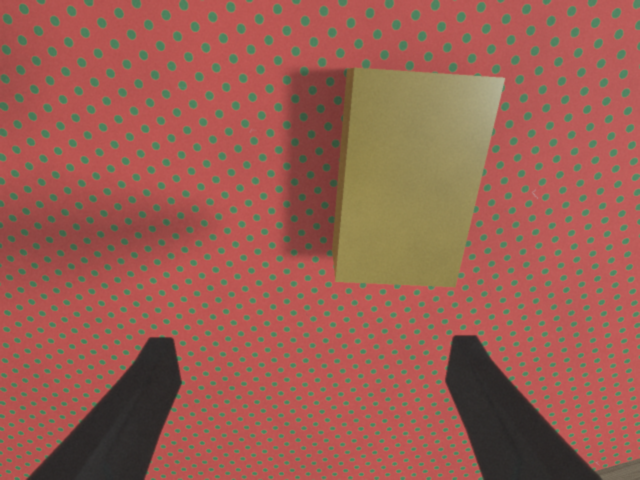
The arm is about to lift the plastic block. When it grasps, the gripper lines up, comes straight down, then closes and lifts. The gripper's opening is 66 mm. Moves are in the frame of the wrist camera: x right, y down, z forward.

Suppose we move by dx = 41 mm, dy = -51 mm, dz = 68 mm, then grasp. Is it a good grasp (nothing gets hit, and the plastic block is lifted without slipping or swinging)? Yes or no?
Yes

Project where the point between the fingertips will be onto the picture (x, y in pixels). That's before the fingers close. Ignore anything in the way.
(412, 190)

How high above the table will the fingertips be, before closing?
30 mm

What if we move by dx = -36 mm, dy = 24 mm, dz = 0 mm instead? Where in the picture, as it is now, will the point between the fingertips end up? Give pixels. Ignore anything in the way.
(167, 458)
